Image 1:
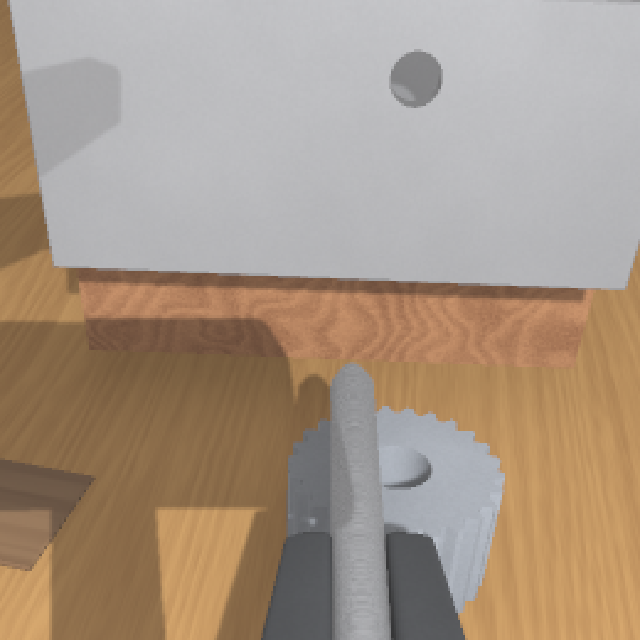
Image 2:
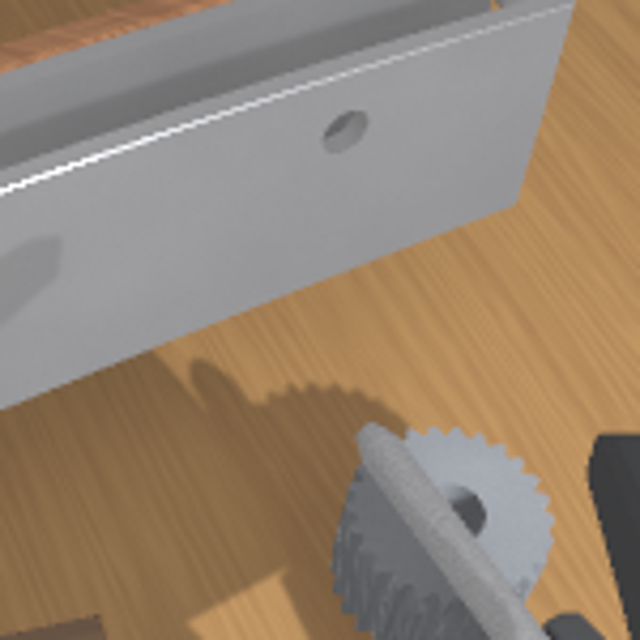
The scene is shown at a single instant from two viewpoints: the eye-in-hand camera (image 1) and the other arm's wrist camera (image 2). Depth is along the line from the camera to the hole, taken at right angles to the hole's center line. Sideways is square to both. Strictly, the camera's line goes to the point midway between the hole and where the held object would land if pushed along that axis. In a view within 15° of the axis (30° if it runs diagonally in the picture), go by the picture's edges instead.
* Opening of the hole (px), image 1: (416,79)
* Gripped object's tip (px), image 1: (351,373)
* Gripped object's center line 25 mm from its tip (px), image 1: (354,449)
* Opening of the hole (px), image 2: (345,131)
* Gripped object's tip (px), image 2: (366,430)
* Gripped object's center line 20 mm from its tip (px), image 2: (426,511)
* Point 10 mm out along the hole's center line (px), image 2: (377,167)
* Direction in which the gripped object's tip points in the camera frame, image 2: [-0.47, -0.74, 0.48]
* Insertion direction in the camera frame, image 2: [-0.47, -0.74, 0.48]
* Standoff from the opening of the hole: 32.7 mm
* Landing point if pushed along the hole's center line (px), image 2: (275,311)
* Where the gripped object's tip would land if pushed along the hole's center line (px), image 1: (348,294)

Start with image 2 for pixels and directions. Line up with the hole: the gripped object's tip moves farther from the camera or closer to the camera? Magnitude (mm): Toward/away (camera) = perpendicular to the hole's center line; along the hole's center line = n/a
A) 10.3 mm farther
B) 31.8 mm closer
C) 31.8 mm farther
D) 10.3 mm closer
B

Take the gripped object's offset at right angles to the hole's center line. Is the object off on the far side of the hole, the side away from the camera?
Yes

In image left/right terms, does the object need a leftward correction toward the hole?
No
